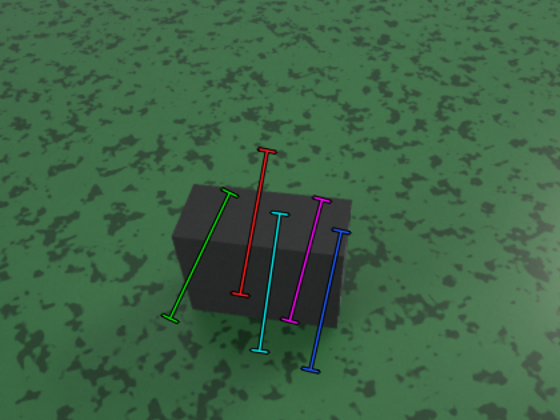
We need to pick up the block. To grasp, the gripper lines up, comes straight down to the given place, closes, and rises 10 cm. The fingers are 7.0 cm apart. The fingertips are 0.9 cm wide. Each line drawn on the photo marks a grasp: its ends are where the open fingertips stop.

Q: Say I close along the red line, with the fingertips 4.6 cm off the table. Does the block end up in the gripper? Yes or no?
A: No
